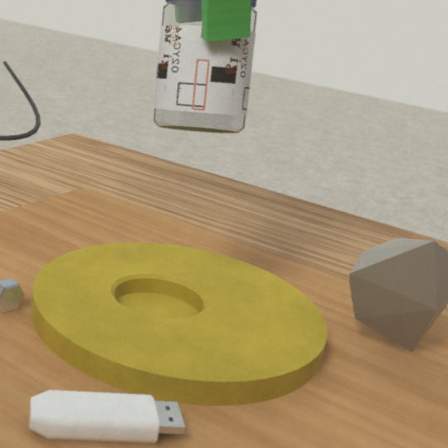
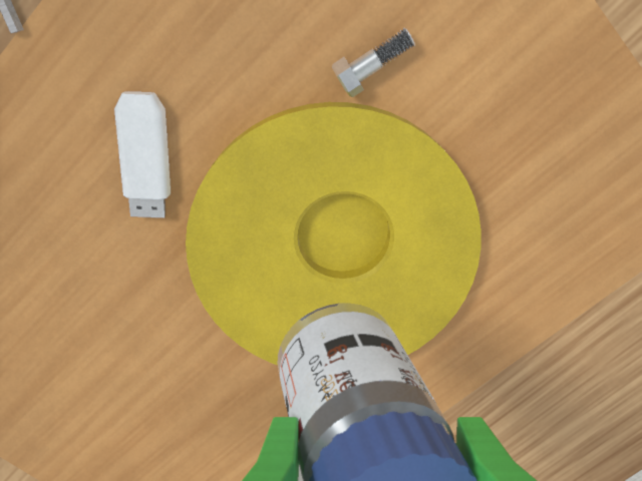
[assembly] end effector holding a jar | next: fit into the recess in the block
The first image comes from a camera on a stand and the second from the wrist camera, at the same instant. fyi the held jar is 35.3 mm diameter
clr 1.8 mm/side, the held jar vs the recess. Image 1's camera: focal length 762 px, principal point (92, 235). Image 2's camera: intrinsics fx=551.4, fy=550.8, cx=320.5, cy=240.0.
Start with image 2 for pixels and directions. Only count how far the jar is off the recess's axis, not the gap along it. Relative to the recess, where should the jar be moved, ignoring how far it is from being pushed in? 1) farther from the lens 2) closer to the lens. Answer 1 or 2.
2
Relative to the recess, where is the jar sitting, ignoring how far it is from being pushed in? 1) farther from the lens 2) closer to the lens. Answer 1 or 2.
1
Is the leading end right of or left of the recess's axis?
left
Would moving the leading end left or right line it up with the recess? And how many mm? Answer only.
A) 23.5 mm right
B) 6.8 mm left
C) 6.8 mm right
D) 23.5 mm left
C
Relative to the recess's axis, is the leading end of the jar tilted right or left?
left
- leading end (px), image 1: (198, 129)
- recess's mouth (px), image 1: (159, 294)
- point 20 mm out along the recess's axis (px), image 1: (166, 252)
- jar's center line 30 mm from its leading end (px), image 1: (205, 49)
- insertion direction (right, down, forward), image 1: [-0.11, 0.92, 0.37]
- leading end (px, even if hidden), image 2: (336, 352)
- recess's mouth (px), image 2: (344, 239)
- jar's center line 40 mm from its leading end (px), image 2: (375, 451)
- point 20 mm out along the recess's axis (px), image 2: (346, 260)
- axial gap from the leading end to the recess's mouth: 74.9 mm
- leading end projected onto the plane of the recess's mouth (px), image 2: (328, 245)
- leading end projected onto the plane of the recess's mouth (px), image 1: (169, 302)
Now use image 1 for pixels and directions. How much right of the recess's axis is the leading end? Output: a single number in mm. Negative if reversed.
4.8
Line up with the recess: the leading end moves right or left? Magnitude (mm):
left, 4.8 mm
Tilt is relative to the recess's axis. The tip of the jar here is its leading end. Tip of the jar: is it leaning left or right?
Right.
